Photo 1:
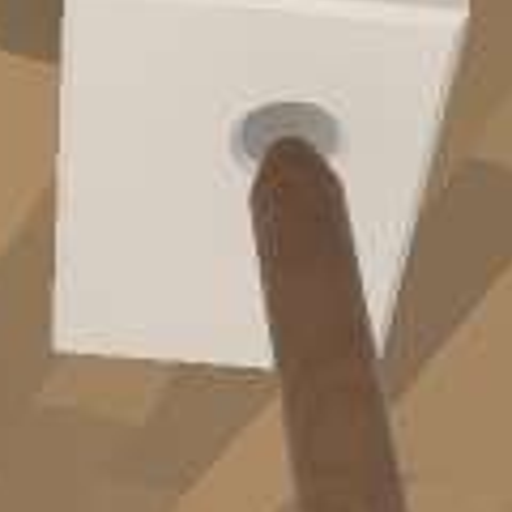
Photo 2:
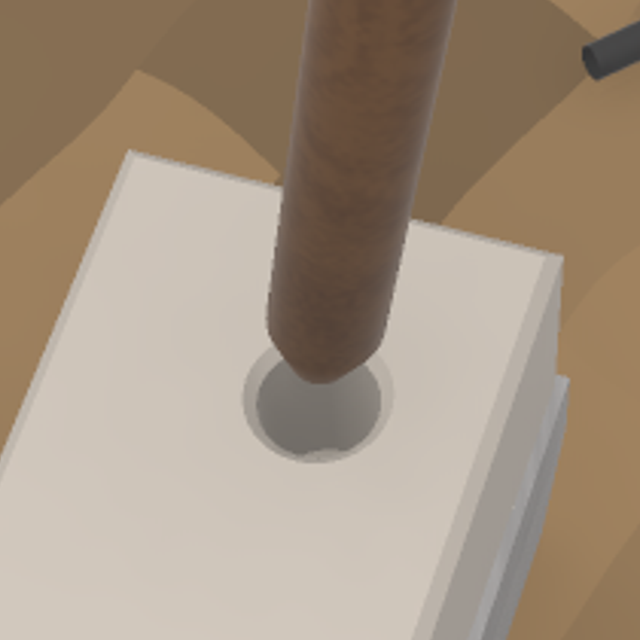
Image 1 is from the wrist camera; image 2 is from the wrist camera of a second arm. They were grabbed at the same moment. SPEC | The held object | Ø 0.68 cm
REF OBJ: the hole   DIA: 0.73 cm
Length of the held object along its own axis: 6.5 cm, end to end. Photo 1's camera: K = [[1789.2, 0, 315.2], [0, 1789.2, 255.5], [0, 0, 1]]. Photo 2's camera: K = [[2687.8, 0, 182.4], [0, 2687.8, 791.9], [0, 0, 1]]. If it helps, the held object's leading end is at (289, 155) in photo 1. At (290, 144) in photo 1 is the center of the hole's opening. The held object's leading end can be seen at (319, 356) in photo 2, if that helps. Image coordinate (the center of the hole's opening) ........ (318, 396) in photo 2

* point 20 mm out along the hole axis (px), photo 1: (287, 361)
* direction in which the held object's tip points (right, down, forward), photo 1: [-0.14, -0.74, 0.66]
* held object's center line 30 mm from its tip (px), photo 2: (375, 37)
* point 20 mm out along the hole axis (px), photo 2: (299, 200)
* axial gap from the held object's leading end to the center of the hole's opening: 0.2 cm
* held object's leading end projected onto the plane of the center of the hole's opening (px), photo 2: (321, 376)
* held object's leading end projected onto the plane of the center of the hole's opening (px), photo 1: (289, 132)

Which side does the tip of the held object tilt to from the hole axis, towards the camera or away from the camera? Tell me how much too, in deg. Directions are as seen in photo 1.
away, 1°

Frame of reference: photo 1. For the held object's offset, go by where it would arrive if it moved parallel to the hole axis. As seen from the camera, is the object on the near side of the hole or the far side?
near

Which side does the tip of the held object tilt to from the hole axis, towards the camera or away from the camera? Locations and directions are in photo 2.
away

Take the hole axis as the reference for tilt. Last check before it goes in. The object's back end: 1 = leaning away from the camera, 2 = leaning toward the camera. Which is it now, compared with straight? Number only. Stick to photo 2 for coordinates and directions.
2

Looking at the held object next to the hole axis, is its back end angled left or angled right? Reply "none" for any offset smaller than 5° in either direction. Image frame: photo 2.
right
